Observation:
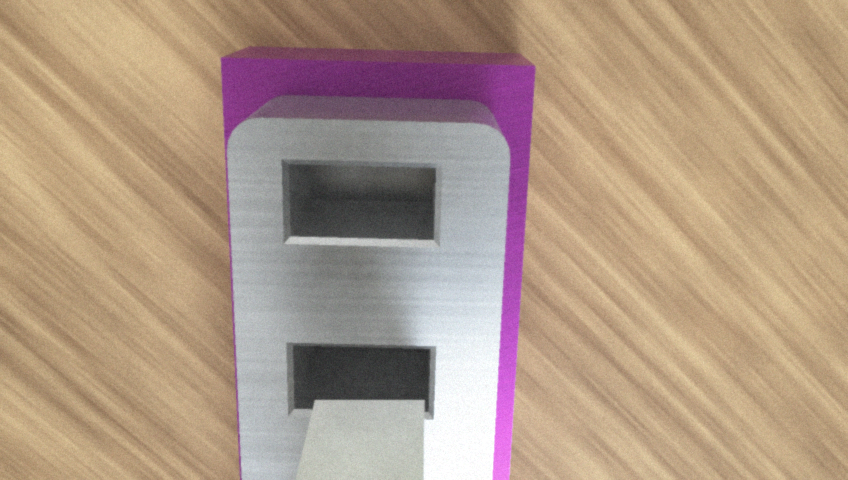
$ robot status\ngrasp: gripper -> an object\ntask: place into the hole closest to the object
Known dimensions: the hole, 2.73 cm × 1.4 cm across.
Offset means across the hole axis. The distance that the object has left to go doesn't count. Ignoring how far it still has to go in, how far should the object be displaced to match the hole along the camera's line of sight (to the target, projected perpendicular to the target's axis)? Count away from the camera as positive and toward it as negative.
-3.5 mm

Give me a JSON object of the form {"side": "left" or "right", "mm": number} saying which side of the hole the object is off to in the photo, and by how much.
{"side": "right", "mm": 2.7}

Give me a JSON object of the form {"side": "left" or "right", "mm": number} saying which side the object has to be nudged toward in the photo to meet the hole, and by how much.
{"side": "left", "mm": 2.7}

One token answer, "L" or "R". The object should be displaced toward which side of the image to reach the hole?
L
